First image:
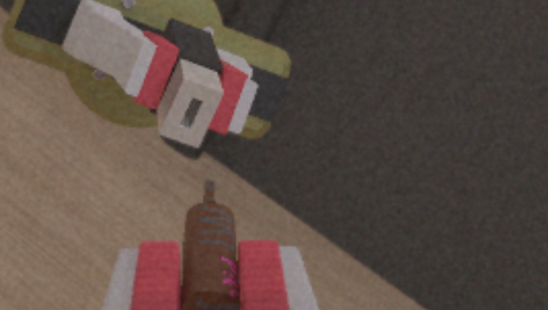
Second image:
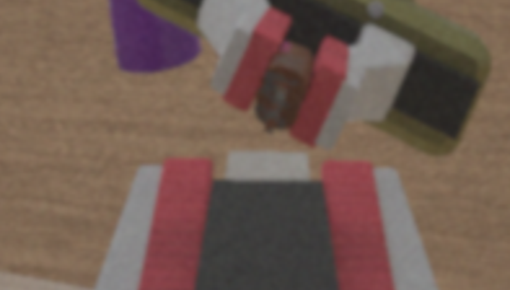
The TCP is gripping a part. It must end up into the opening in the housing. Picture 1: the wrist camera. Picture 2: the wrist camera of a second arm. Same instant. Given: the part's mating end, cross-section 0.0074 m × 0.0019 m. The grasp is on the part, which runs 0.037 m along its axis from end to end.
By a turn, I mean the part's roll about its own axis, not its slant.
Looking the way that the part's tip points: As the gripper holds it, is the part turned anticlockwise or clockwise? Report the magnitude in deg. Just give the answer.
6° clockwise
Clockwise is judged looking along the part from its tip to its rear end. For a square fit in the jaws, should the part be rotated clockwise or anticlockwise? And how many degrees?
6° clockwise
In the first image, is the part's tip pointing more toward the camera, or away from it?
Away
